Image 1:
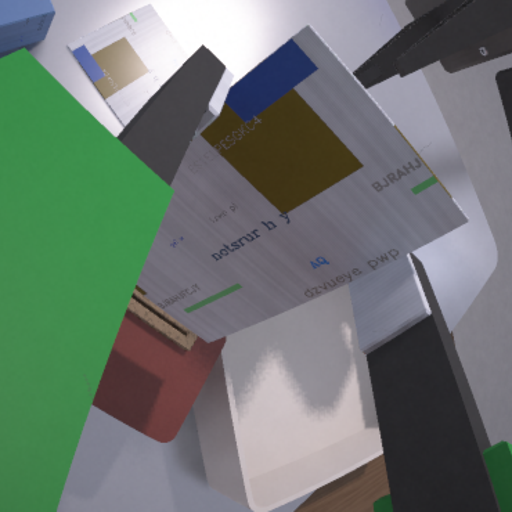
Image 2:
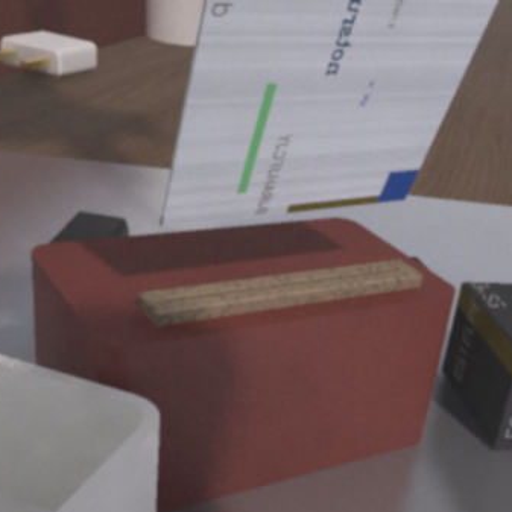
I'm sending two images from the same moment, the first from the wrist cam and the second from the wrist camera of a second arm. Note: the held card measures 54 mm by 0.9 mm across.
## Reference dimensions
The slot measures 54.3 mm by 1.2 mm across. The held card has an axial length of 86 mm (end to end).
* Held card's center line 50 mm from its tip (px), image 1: [264, 218]
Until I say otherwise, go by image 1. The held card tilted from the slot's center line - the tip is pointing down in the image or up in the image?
Down
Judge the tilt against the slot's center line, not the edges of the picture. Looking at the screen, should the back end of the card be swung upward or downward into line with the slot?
downward
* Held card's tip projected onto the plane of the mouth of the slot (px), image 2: [283, 281]
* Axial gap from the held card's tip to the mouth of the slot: 15 mm
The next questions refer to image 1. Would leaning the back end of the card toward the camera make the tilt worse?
No
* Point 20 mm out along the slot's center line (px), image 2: [303, 187]
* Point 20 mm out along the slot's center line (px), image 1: [144, 285]
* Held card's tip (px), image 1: [139, 291]
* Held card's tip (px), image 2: [291, 211]
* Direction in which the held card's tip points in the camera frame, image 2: [-0.29, 0.62, 0.73]
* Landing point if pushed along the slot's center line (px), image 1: [123, 293]
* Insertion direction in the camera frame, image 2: [-0.13, 0.86, 0.50]
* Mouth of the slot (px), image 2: [291, 282]
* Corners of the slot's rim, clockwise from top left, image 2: [170, 297], [392, 267], [396, 270], [173, 300]
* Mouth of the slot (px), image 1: [122, 287]
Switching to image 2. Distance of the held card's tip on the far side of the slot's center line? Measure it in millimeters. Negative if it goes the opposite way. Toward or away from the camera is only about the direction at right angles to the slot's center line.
0
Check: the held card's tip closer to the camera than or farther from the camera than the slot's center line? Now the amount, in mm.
0 mm
